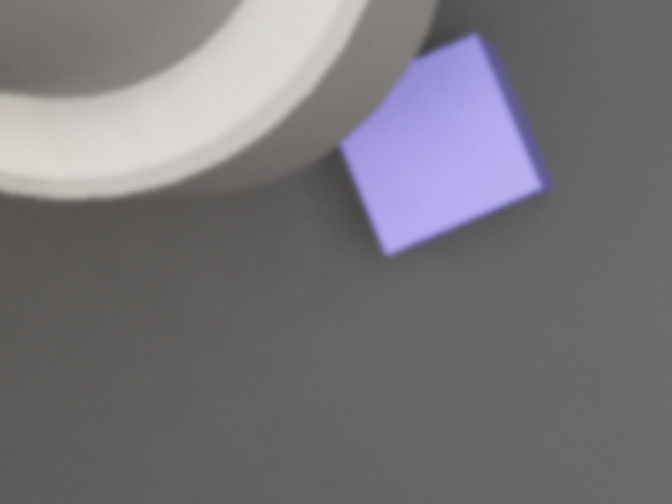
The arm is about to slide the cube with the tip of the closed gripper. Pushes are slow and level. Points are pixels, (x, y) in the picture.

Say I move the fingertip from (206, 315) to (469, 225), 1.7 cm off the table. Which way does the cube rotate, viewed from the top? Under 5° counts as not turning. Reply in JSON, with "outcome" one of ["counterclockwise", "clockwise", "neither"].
{"outcome": "counterclockwise"}
